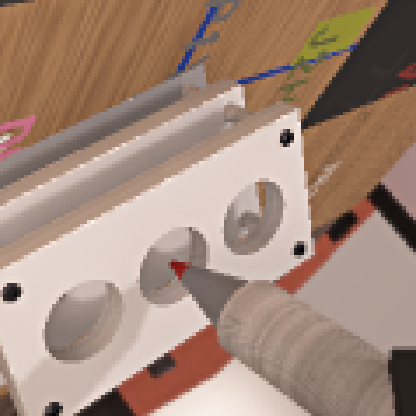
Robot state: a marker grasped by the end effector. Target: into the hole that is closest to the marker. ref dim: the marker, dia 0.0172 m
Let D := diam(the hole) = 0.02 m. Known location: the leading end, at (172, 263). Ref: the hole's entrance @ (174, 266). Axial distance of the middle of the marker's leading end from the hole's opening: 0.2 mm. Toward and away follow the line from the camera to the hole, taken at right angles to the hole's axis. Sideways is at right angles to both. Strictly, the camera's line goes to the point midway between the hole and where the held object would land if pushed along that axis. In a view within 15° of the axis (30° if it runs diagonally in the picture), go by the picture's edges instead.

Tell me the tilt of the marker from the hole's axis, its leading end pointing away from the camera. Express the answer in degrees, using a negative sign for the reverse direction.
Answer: 0
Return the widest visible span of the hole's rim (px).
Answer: 86 px
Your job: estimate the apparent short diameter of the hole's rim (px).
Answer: 59 px
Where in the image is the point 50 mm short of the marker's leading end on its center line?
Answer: (326, 369)
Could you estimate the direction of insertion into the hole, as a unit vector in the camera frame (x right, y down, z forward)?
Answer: [-0.65, -0.34, 0.68]
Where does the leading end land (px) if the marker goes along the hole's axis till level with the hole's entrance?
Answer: (172, 263)
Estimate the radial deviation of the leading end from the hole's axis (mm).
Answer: 1.4 mm
